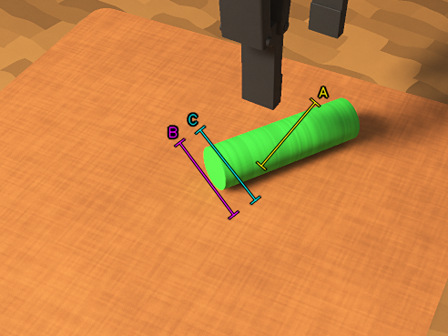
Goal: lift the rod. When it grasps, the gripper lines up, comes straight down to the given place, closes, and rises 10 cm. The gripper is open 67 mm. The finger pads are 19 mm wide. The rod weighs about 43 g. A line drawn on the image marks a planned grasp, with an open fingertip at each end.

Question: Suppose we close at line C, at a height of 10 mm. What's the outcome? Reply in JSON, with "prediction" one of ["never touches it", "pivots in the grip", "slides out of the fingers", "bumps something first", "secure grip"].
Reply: {"prediction": "secure grip"}
